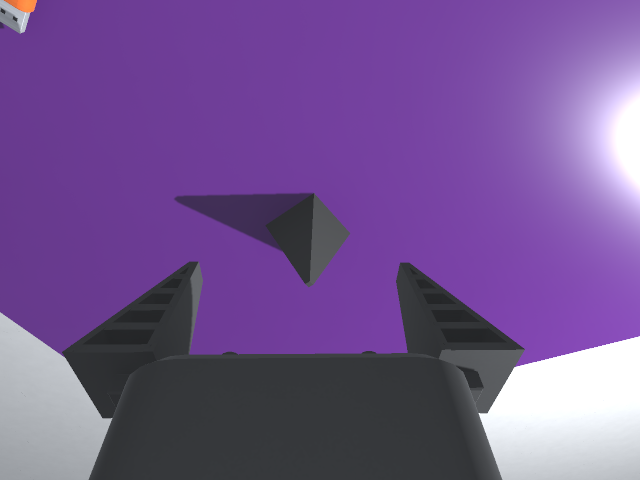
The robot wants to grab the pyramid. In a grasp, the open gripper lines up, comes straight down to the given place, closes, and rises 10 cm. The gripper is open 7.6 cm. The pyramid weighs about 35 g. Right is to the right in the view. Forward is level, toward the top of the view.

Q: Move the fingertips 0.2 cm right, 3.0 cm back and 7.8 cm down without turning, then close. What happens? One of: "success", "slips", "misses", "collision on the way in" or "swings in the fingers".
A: misses

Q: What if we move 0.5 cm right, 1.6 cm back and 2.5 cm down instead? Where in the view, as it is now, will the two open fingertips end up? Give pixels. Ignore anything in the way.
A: (229, 258) and (394, 259)

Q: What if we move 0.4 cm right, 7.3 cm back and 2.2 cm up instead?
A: (230, 421) and (396, 419)
